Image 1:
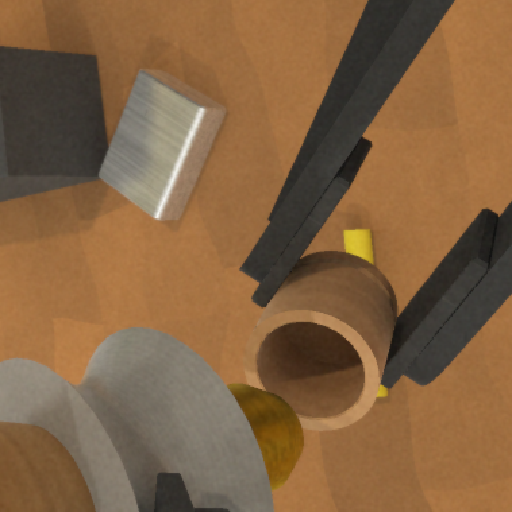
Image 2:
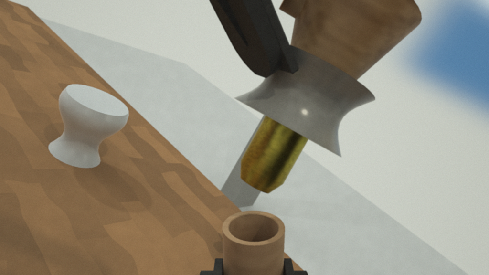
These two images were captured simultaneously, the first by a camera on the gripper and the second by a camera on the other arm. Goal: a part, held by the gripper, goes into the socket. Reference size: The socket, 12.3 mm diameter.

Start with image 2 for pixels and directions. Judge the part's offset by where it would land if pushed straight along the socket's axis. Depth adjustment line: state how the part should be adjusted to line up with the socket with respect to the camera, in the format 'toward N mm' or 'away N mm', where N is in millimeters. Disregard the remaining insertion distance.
toward 3.9 mm
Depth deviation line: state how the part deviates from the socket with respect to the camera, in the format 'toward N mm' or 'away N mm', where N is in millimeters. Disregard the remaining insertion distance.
away 3.9 mm
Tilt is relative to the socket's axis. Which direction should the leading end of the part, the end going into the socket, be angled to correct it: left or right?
right
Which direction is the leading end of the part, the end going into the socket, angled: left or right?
left
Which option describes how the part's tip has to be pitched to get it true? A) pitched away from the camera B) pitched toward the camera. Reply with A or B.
A
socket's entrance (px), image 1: x=309, y=370
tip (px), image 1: x=274, y=428
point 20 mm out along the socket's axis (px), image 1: x=277, y=450
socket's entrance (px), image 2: x=253, y=226
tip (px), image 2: x=254, y=184
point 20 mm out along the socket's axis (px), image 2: x=254, y=151
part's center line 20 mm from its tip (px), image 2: x=294, y=113
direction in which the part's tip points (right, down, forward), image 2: [-0.48, 0.87, 0.07]
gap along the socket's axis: 9.5 mm
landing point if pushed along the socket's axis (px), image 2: x=254, y=218
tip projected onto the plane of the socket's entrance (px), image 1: x=290, y=392
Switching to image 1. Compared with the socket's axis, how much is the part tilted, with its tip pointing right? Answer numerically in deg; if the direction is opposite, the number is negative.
+31.1
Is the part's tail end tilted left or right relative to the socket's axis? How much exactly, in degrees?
31.1° left
